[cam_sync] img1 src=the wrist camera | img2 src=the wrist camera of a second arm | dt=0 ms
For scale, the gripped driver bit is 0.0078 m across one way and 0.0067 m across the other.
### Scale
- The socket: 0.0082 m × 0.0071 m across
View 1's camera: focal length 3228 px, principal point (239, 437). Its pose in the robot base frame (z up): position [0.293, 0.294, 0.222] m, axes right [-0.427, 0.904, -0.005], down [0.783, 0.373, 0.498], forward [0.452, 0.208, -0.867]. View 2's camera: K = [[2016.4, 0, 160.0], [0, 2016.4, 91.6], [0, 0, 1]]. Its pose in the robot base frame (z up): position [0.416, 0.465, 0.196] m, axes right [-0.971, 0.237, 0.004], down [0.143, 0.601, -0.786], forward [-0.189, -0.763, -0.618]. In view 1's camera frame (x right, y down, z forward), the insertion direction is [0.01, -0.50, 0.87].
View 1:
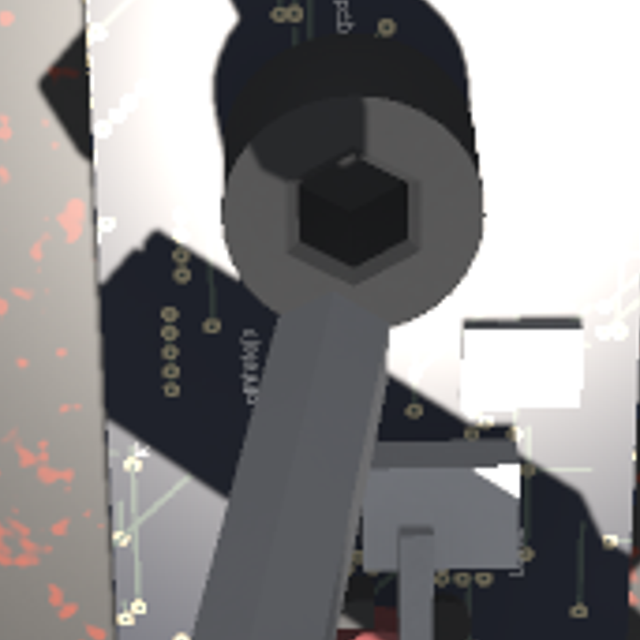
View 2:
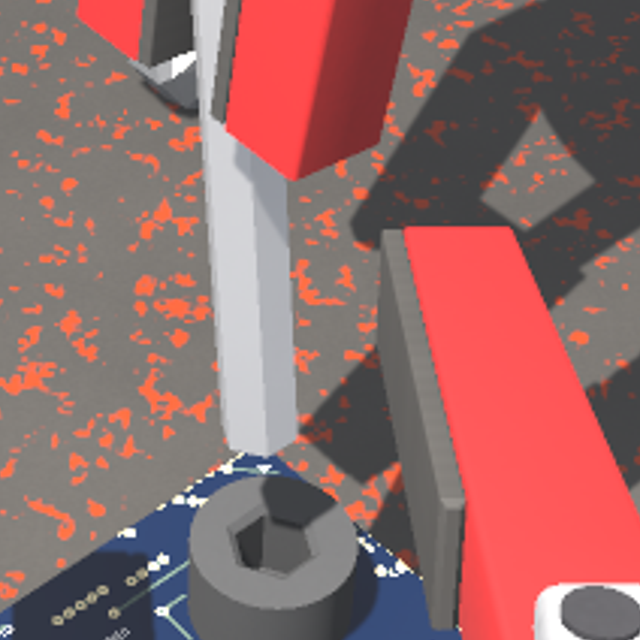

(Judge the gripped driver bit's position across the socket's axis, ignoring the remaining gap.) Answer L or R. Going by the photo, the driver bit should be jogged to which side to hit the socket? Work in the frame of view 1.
R

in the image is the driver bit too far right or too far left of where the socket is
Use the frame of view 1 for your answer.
too far left

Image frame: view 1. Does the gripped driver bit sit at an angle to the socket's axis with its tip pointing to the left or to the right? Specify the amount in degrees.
Right, 7.4°

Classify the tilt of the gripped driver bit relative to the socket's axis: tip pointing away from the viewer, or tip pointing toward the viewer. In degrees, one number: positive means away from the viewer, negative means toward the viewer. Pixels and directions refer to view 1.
0.9

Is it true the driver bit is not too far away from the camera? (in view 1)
No

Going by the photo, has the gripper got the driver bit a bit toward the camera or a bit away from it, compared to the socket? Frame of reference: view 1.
A bit away from the camera, 1.1 mm.
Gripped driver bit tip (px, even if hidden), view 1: (333, 344)
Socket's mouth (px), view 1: (353, 217)
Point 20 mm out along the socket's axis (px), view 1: (361, 365)
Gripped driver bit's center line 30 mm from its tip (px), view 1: (272, 607)
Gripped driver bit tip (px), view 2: (259, 434)
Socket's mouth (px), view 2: (273, 540)
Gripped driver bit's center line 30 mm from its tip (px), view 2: (244, 180)
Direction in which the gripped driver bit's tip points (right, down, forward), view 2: [0.07, 0.84, 0.53]
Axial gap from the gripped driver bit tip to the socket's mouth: 15.2 mm
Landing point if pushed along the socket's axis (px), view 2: (254, 536)
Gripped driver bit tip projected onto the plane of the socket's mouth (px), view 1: (329, 233)

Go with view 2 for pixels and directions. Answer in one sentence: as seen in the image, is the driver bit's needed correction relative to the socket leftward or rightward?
Its needed correction is rightward.

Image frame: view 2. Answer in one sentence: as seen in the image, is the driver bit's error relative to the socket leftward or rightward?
Its error is leftward.
